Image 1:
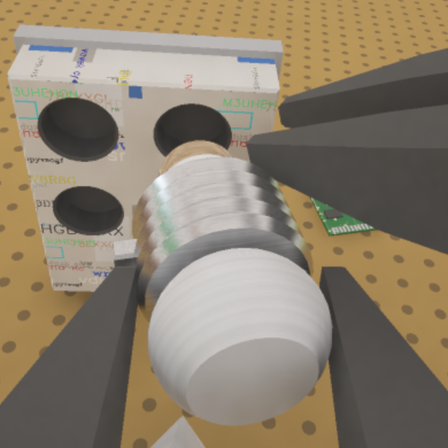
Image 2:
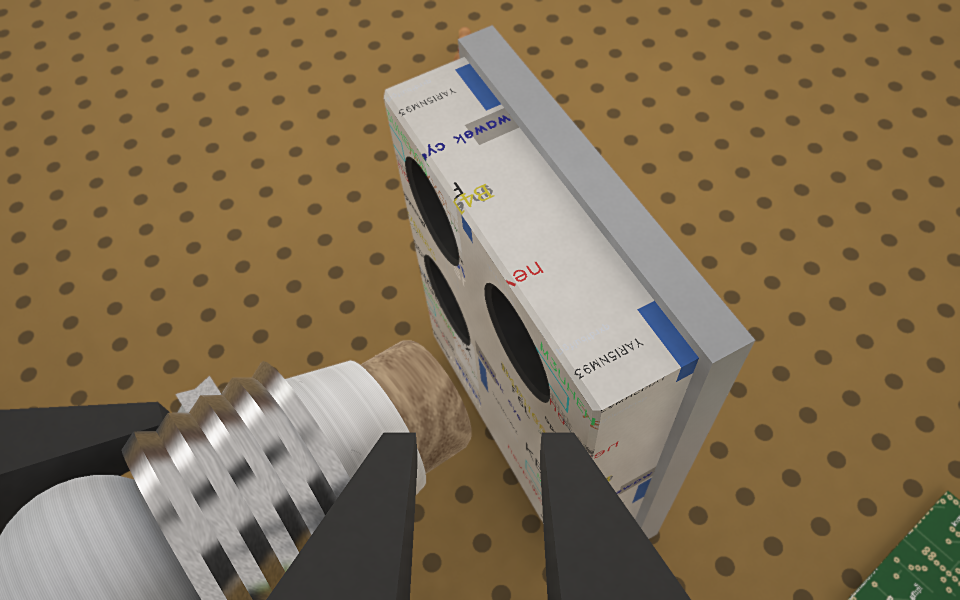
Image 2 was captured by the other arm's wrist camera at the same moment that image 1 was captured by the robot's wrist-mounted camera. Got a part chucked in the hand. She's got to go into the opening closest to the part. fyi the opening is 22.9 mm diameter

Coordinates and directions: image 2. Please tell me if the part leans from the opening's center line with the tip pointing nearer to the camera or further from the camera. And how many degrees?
11° further
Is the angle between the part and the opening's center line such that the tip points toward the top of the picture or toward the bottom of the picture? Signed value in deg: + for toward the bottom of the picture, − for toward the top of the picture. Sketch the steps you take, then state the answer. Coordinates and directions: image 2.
Tip at (436, 392)
50 mm back along its center line: (175, 553)
If it were straight, that would be at (171, 526)
The difference has a component of 25.0 px toward the bottom of the picture
At about 6.19 px/mm, that's 25.0 / 6.19 = 4.0 mm
Its back end leans asin(4.0 / 50) = 5° that way, so its tip points toward the top of the picture
Answer: -5
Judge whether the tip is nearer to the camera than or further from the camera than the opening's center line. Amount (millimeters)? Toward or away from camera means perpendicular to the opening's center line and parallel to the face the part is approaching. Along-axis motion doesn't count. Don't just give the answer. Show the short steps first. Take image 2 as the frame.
Image 2: tip at (436, 392), opening at (515, 342)
Image 1: tip at (197, 172), opening at (192, 136)
Let g be the gap along the axis, d the offset away from image 2's camera, and s the offset downward in image 2
s ≈ 1.4 mm
In image 2 it looks 16.9 mm out along the axis: 0.98 g + 0.22 d = 16.9
In image 1 it looks 10.4 mm out along the axis: 0.6 g + 0.72 d + 0.34 s = 10.4
Solving: g = 17.4 mm, d = -0.7 mm
Answer: 0.7 mm nearer
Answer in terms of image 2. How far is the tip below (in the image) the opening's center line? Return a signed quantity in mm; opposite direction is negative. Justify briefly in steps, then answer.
Tip at (436, 392), opening at (515, 342)
Gap along the axis ≈ 17.5 mm
Pushed straight in, it lands at (520, 349)
Its miss has a component of 7.8 px toward the bottom of the picture
Scale that way ≈ 5.38 px/mm
Offset = 7.8 / 5.38 = 1.4 mm
Answer: 1.4
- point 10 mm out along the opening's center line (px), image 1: (191, 156)
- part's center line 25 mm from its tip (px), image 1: (211, 225)
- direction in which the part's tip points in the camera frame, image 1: [-0.19, -0.54, 0.82]
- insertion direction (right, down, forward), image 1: [-0.03, -0.65, 0.76]
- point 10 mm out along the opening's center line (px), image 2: (468, 366)
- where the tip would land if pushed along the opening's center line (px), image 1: (198, 136)
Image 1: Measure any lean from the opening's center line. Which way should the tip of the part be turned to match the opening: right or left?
Right
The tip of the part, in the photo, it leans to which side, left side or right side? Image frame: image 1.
left
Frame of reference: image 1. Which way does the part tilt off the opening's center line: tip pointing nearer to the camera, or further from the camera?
further
